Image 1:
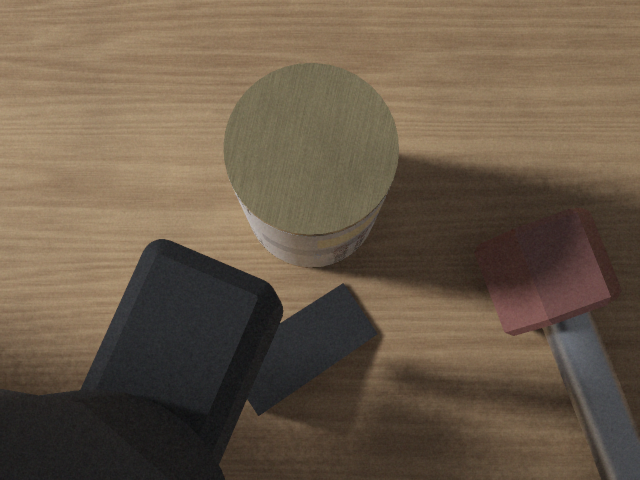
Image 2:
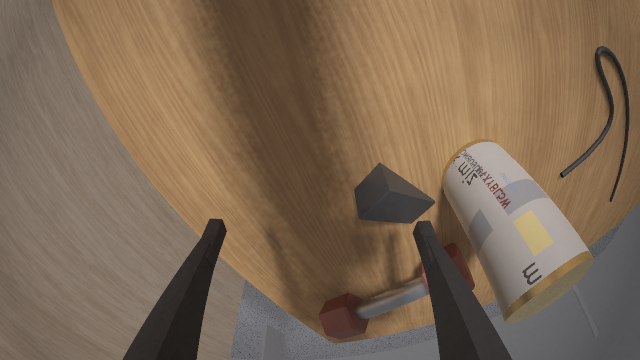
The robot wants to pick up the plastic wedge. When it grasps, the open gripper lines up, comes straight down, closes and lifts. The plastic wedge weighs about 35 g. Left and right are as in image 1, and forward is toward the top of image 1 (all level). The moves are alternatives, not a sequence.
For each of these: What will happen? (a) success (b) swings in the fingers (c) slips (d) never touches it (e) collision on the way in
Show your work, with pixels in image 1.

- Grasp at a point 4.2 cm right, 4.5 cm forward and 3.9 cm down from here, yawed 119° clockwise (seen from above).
Open fingertips: [219, 266] and [357, 446]
Their height above the table: 2.1 cm
Way in: clear.
The fingers overlap it by 0.3 cm from their tips.
Width at the pads: 3.0 cm
Once gripped, the pads press on it about 5° from head-on.
Weight: about 35 g
Center of mass: [286, 357], 0.1 cm horizontally from the middle of where it's gripped
The pads can hold that.
Answer: a

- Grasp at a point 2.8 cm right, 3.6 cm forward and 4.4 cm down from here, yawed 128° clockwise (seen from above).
Open fingertips: [206, 275] and [314, 473]
Their height above the table: 1.6 cm
Way in: clear.
The fingers overlap it by 1.5 cm from their tips.
Width at the pads: 3.0 cm
Once gripped, the pads press on it head-on.
Weight: about 35 g
Center of mass: [286, 357], 1.5 cm horizontally from the middle of where it's gripped
The pads can hold that.
Answer: a

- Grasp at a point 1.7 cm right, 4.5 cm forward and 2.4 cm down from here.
Open fingertips: [184, 465] and [279, 247]
Their height above the table: 3.6 cm
Way in: a finger hits the can at [259, 210].
Answer: e

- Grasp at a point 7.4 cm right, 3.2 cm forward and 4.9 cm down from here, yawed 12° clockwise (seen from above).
Open fingertips: [291, 476] and [416, 291]
Their height above the table: 1.1 cm
Way in: clear.
Between the pads: nothing. They close 0.6 cm to the side of it.
Answer: d
